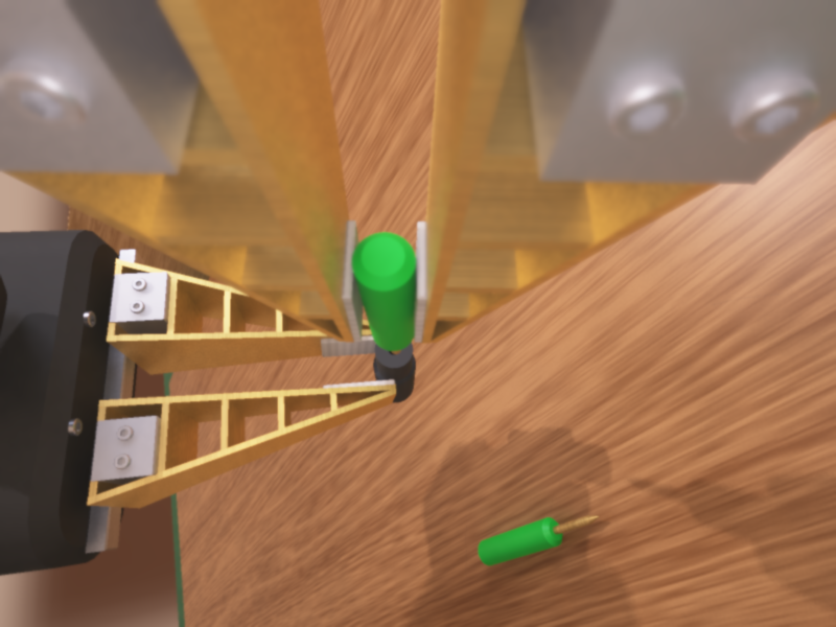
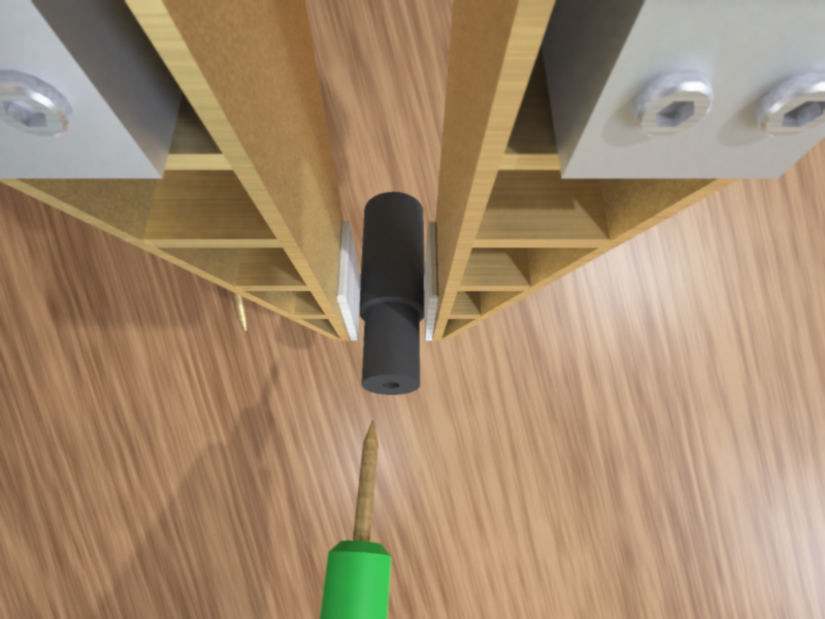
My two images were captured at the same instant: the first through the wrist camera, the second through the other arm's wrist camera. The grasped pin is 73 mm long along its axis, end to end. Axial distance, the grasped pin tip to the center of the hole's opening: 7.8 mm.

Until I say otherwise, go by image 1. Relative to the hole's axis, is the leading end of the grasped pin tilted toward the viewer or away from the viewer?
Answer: Away

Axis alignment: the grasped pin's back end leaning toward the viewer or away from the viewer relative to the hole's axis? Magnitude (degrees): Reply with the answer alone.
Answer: Toward, 4 degrees

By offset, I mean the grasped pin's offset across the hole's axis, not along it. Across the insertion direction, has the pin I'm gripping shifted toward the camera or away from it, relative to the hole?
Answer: It has shifted toward the camera.

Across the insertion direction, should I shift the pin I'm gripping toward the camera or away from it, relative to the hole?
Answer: I should shift it away from the camera.

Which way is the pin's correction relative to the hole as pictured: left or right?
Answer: Left

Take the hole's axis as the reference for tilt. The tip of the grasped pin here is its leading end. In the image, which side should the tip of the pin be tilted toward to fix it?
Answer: Left

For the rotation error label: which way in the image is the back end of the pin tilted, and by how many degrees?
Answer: Left, 2°
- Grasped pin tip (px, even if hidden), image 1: (396, 352)
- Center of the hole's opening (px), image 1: (393, 349)
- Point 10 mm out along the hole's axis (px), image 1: (393, 339)
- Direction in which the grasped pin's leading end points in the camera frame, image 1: [0.00, 0.31, 0.95]
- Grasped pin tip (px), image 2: (373, 420)
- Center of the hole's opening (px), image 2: (390, 385)
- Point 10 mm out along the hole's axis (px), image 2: (390, 430)
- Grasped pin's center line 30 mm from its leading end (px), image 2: (357, 580)
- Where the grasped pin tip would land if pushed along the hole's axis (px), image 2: (374, 386)
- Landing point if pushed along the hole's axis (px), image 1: (396, 359)

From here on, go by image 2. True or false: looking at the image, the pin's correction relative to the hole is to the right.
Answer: True

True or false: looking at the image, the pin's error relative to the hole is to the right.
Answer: False
